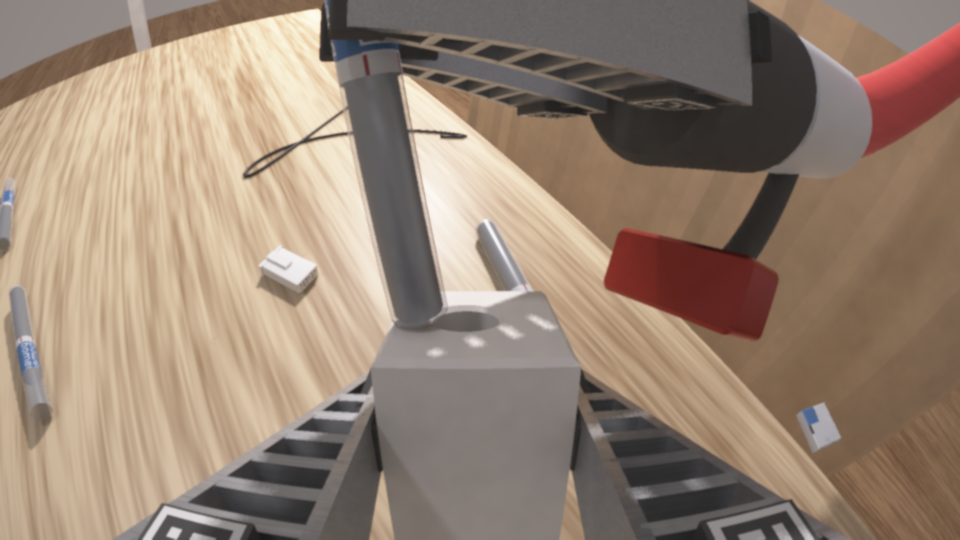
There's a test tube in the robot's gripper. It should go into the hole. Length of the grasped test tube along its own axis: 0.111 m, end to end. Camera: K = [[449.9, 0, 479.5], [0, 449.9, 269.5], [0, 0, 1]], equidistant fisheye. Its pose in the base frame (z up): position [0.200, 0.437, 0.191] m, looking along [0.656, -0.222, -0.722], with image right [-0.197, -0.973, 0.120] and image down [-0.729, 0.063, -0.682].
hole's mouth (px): (465, 317)
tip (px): (420, 316)
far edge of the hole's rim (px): (463, 306)
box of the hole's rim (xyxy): [431, 306, 499, 329]
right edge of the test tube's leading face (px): (446, 311)
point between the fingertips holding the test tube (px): (325, 19)
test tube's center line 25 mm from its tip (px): (397, 214)
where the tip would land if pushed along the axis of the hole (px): (420, 323)

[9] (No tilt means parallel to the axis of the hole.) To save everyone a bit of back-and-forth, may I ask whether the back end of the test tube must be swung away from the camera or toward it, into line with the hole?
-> Away

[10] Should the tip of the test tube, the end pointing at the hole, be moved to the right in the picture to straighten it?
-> No

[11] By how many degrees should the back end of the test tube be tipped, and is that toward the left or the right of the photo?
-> 10°, toward the right.

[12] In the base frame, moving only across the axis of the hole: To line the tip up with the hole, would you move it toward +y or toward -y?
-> -y

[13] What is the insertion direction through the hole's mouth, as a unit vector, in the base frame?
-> [-0.55, 0.01, -0.84]

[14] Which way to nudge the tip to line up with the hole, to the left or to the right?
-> right

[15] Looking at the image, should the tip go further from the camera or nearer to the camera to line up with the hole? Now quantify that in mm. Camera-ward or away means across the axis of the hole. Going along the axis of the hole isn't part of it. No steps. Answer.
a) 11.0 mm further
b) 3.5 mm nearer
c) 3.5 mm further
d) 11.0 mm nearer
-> c
